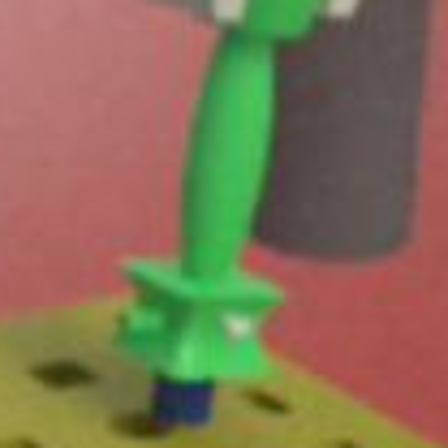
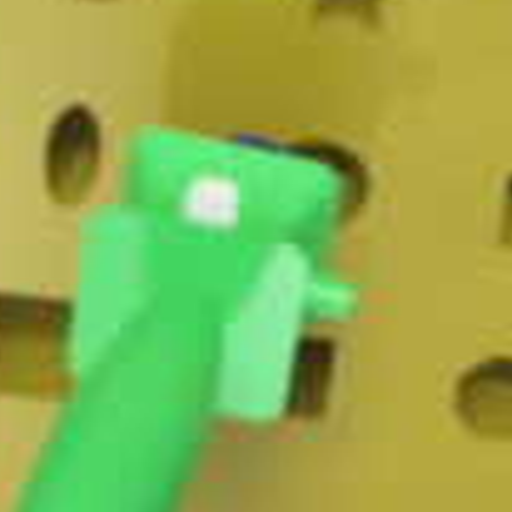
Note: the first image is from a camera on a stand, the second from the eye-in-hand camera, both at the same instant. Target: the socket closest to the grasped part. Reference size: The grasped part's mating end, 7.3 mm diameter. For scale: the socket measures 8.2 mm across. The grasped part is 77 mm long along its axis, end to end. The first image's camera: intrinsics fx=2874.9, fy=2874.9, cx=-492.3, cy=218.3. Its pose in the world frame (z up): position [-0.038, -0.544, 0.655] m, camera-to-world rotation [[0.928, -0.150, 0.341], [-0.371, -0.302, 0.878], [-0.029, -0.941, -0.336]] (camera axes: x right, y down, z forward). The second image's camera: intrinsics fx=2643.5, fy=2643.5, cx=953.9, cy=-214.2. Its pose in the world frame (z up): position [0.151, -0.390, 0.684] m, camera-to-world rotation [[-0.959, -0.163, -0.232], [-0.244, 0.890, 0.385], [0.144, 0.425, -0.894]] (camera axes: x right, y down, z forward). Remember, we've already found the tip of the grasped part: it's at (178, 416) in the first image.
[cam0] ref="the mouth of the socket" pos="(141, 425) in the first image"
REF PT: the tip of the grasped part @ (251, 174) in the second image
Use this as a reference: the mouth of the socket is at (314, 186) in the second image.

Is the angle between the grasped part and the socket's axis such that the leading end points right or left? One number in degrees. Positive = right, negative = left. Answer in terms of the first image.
-6
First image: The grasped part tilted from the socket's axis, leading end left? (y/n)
Yes
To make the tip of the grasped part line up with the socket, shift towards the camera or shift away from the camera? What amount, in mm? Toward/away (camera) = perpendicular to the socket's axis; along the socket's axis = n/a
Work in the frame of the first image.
Towards, 2 mm
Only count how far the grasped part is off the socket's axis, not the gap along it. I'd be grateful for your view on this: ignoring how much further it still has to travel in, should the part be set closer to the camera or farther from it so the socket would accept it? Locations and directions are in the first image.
closer
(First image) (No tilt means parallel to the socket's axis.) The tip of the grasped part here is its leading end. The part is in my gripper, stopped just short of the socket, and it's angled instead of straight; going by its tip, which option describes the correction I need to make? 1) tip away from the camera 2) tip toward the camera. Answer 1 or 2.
1
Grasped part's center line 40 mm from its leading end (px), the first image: (234, 93)
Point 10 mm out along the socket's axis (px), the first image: (145, 348)
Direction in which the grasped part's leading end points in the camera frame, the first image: [-0.10, 0.96, 0.25]
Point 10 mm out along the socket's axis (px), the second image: (304, 265)
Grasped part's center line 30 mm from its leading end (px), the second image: (131, 434)
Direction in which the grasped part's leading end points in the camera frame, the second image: [0.01, -0.42, 0.91]
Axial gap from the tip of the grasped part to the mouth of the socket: 1 mm
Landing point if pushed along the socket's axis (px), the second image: (252, 169)
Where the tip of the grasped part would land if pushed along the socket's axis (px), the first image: (178, 421)
